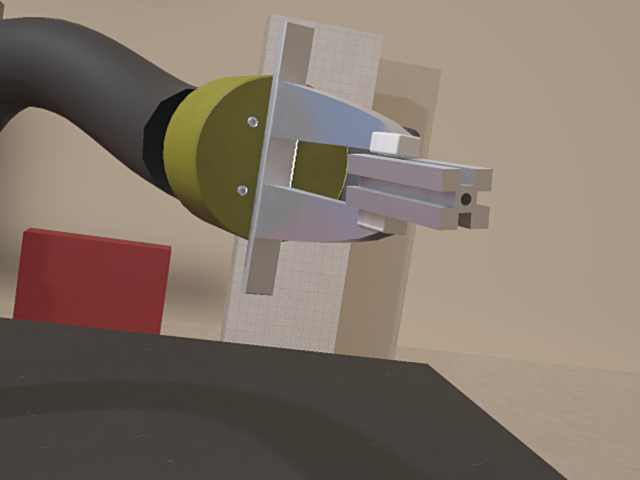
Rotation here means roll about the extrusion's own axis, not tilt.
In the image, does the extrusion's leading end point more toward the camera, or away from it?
toward

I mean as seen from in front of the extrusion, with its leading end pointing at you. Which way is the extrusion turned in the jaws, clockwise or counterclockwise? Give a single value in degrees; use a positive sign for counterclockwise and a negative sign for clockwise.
+8
